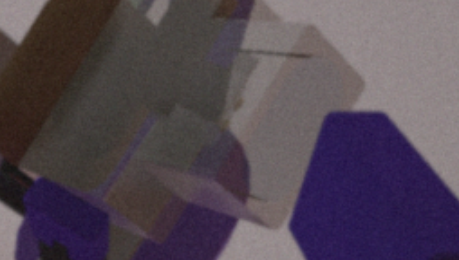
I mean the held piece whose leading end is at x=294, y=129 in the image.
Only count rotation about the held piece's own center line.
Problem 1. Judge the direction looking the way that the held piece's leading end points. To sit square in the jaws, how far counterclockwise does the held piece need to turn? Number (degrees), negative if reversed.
7
